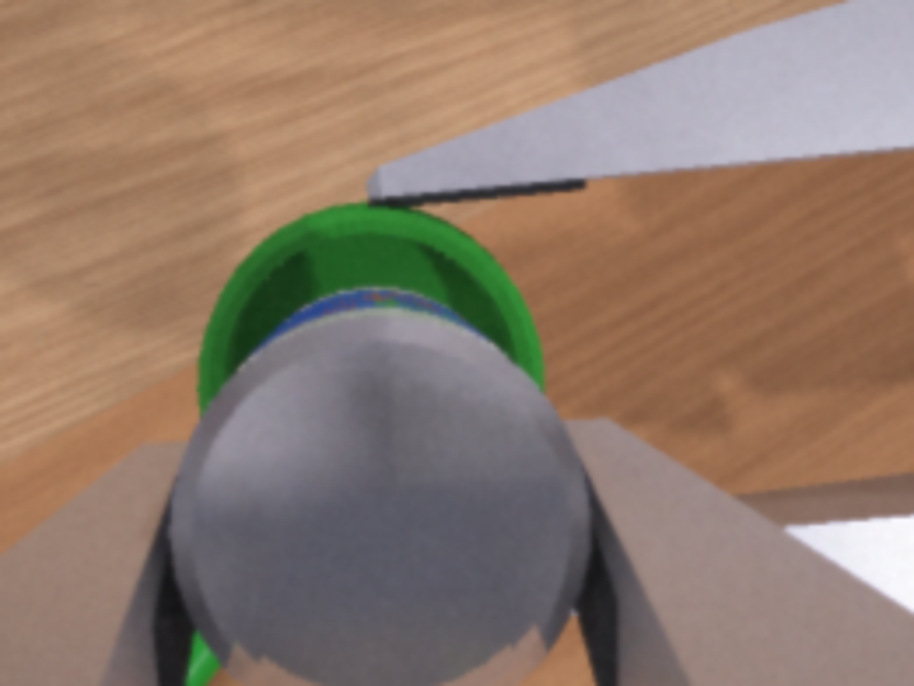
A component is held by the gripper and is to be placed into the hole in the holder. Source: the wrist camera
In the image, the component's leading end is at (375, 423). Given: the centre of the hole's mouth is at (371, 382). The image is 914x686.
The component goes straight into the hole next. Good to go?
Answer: Yes. It's lined up and straight, so guide it straight in.
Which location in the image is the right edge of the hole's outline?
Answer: (519, 382)
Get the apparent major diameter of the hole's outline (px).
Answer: 299
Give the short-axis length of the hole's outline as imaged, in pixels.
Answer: 295
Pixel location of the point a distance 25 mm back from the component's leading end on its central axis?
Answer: (376, 452)
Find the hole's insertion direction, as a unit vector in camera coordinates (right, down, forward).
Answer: [-0.01, 0.04, 1.00]
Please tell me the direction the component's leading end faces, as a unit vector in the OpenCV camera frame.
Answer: [-0.01, 0.04, 1.00]
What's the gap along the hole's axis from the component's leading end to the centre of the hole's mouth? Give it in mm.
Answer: Can't tell exactly when looking along the axis: probably 12 to 35 mm. A side view would help.
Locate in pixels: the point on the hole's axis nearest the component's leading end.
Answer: (373, 404)
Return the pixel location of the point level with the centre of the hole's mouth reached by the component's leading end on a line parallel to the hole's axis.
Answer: (372, 398)
